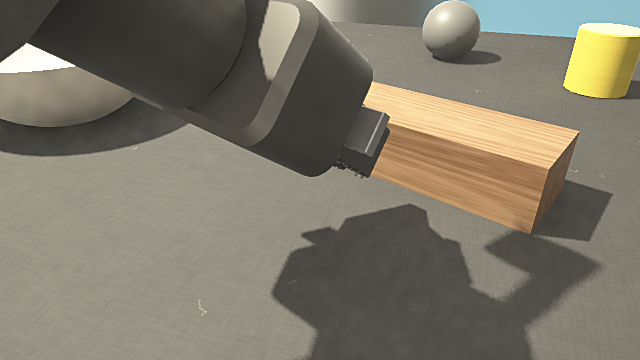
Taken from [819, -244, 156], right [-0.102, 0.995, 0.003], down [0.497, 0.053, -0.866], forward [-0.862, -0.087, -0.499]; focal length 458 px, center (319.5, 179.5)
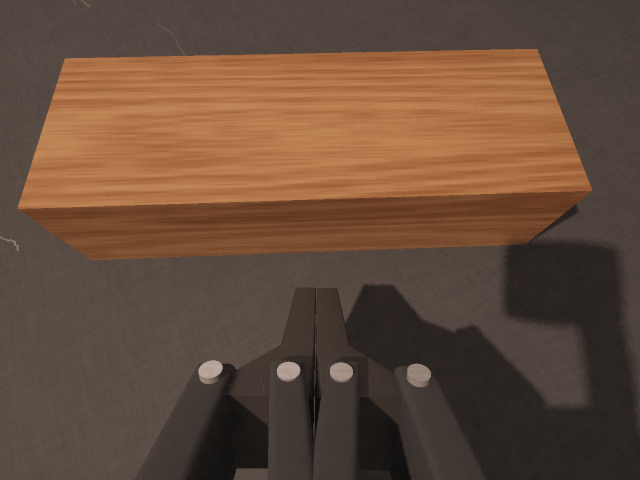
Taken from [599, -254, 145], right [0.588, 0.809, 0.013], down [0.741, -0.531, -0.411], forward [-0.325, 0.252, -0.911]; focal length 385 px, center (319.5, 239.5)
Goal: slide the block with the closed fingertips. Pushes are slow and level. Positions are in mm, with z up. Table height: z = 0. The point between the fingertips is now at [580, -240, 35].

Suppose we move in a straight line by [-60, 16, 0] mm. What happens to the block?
It slides, and turns clockwise by about 15° (seen from above).
